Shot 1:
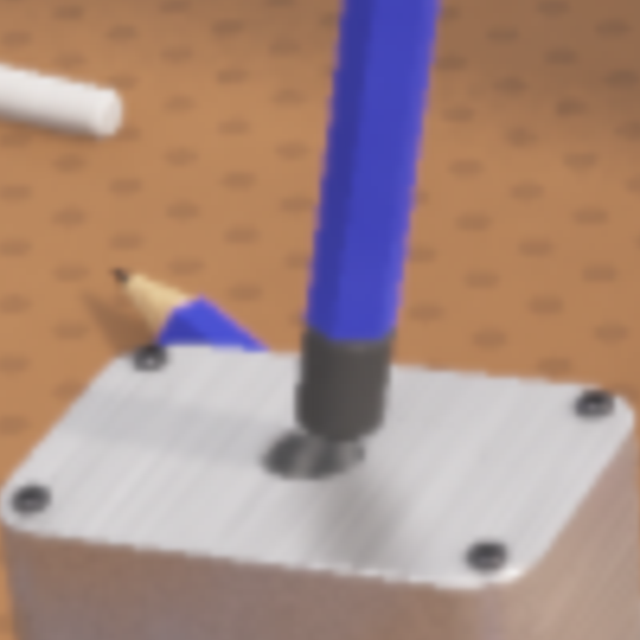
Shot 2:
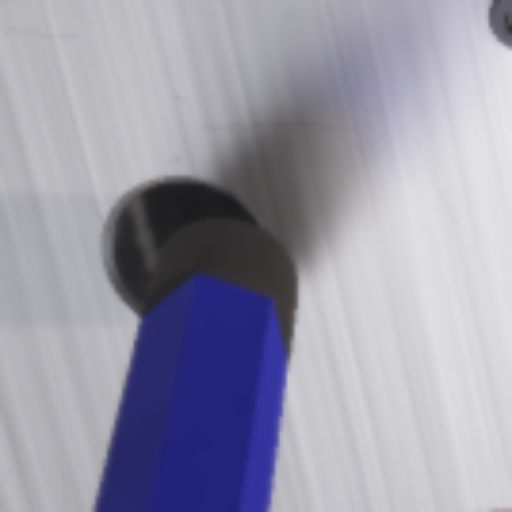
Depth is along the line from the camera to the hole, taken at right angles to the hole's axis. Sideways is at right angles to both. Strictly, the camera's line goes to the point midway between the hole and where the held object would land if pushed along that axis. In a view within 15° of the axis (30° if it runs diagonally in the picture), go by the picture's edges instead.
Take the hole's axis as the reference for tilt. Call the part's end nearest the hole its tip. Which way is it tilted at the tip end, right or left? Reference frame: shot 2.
left
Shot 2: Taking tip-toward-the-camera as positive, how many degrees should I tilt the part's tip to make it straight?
9 degrees
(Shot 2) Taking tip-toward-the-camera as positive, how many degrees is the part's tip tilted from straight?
-9 degrees
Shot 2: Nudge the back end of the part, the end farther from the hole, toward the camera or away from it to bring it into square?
Away from it
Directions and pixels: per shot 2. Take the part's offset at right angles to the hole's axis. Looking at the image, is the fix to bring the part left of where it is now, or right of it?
The fix is to bring it left.
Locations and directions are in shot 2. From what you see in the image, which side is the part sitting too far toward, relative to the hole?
The right
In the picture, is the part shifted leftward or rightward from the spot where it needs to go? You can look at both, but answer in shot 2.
It's shifted rightward.
